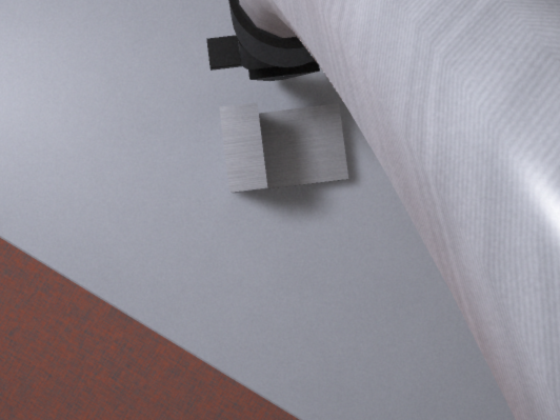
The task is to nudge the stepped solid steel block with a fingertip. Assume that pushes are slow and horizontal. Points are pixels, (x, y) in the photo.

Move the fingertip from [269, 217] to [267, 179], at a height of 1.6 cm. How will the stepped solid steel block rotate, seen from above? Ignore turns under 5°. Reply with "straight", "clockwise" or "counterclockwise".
straight
